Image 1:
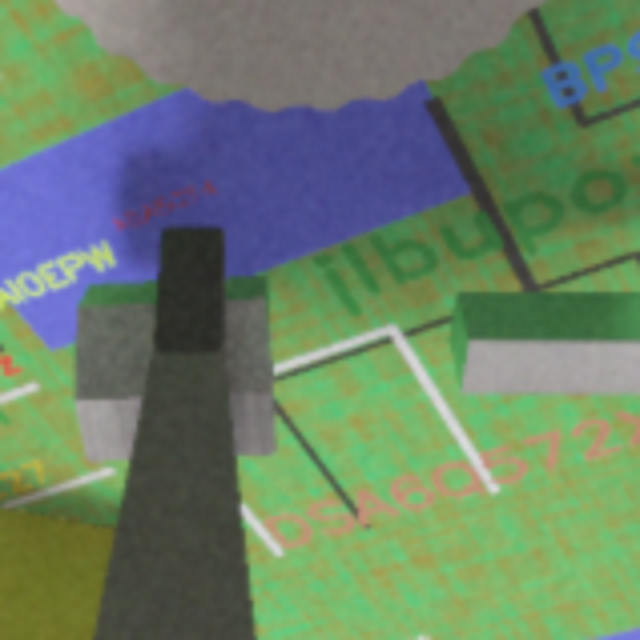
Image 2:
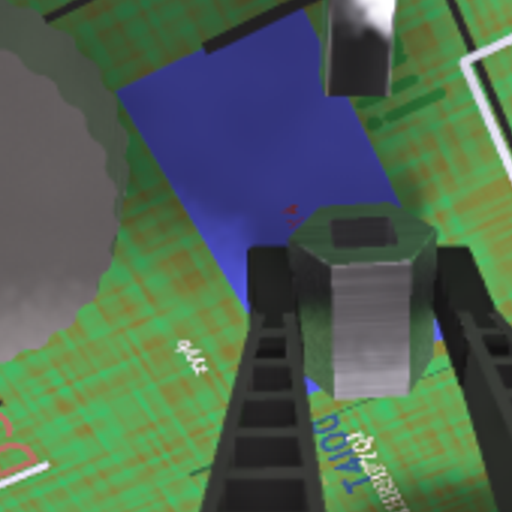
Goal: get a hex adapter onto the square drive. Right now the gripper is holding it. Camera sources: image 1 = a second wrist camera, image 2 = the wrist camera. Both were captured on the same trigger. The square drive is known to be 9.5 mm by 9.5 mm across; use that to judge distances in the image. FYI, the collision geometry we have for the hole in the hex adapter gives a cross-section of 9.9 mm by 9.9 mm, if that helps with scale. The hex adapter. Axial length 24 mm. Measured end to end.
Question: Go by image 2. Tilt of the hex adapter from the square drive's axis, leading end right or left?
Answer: Left
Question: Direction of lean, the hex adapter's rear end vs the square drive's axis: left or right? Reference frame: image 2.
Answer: Right
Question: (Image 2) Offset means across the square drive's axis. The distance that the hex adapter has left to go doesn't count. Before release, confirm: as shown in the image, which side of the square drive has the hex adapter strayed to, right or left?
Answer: Right
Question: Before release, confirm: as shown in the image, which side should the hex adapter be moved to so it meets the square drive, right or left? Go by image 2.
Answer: Left
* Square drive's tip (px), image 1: (458, 342)
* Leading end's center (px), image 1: (272, 362)
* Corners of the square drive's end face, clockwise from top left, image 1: (456, 289), (469, 343), (460, 395), (449, 341)
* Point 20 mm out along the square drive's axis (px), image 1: (301, 341)
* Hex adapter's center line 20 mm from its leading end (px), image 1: (118, 368)
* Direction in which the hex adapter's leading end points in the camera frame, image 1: [1.00, -0.06, -0.08]
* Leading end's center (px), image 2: (362, 232)
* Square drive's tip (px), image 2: (354, 84)
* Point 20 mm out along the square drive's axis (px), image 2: (346, 206)
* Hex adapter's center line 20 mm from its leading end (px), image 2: (363, 340)
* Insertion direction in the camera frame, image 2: [0.01, -0.90, -0.45]
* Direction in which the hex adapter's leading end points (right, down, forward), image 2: [-0.06, -0.90, -0.44]
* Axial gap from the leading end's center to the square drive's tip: 23.8 mm
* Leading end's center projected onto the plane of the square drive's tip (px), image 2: (372, 87)
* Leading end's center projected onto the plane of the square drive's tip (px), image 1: (458, 363)
